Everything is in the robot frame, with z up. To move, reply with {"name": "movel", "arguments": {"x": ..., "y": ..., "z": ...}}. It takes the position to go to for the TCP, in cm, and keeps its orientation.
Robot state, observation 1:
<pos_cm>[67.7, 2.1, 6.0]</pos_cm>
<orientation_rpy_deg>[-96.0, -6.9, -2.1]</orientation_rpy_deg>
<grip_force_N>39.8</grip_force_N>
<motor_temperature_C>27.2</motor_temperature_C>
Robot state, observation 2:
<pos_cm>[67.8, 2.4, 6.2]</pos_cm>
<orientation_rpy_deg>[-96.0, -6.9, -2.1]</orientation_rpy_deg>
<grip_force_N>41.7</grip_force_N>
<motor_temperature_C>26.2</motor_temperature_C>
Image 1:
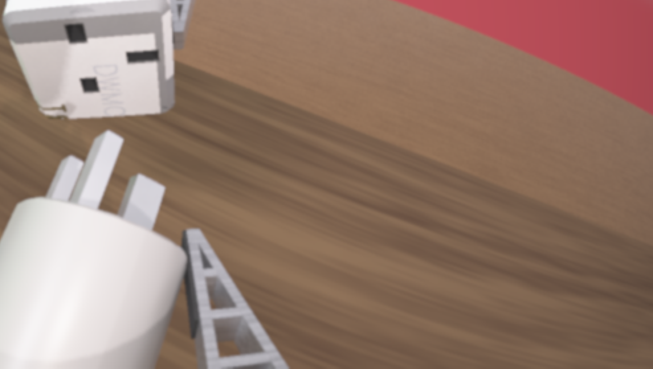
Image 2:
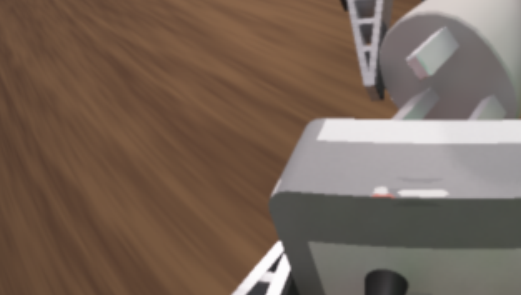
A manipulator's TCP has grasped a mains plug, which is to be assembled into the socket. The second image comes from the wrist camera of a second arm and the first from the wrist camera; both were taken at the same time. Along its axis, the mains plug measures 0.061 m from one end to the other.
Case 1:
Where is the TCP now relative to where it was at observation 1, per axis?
[0.1, 0.3, 0.2]
